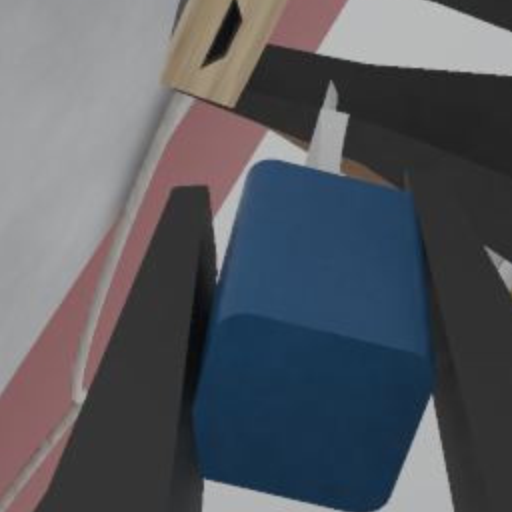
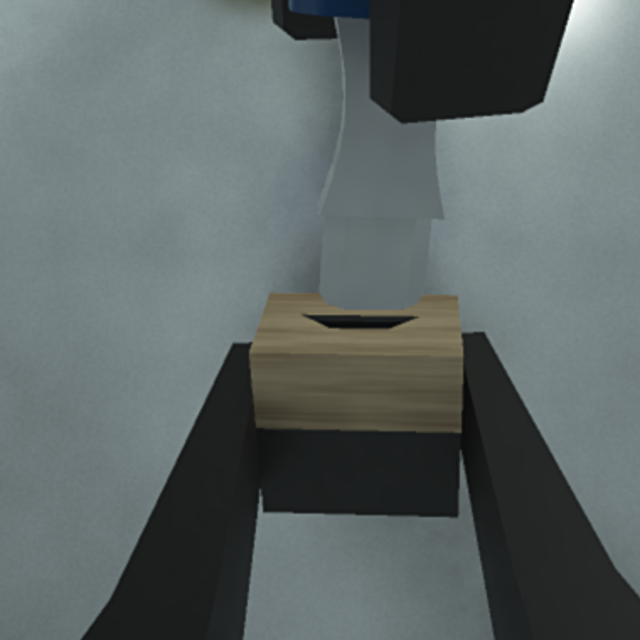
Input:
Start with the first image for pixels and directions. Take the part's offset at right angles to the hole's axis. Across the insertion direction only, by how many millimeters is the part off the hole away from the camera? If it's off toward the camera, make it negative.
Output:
+3 mm
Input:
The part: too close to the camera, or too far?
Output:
Too far
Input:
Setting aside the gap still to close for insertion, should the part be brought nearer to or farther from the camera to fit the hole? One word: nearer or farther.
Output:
nearer
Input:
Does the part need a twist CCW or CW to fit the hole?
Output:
It needs a 9.9° twist CW.
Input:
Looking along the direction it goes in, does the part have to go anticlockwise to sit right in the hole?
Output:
No
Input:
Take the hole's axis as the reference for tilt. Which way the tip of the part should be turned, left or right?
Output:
It should be turned to the left.
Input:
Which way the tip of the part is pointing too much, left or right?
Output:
It points too much to the right.
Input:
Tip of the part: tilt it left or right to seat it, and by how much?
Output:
Left by 4.2°
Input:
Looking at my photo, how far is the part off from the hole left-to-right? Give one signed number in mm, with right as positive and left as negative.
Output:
+16 mm
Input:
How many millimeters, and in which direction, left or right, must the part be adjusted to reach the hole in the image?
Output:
16 mm, left
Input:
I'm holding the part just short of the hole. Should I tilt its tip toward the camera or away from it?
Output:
Toward the camera.
